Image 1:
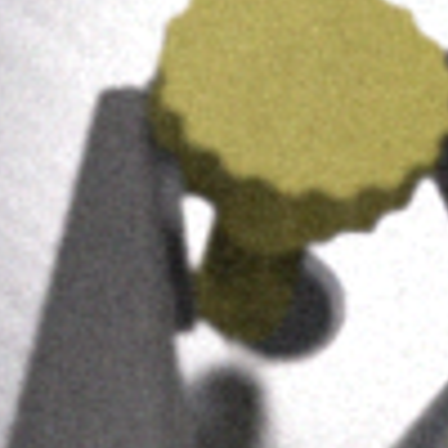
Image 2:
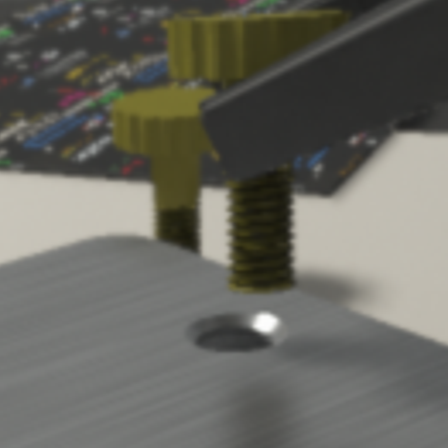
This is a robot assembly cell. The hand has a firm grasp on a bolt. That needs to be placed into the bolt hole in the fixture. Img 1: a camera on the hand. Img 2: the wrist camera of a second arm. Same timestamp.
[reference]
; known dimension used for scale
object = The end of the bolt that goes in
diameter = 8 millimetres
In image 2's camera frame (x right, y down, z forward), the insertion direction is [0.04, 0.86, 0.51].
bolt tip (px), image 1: (238, 301)
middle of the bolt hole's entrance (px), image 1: (278, 303)
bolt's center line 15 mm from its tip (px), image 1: (270, 193)
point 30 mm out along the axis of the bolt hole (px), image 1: (285, 89)
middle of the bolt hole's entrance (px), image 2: (235, 332)
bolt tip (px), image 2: (261, 287)
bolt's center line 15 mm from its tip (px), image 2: (259, 149)
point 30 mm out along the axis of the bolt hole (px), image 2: (234, 68)
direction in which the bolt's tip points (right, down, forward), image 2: [0.05, 0.93, 0.36]
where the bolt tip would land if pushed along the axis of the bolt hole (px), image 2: (261, 344)
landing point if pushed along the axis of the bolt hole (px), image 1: (238, 340)

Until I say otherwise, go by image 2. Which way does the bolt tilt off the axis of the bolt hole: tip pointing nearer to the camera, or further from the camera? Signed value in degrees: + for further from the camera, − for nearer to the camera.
-10

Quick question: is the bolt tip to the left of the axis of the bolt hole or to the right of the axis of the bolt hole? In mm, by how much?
3.0 mm right

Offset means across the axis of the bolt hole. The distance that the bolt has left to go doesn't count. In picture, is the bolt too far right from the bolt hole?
Yes

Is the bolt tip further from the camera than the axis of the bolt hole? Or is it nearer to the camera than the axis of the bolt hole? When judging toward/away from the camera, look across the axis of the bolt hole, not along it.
nearer

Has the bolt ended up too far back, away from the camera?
No

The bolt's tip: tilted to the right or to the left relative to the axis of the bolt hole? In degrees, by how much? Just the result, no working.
1° right
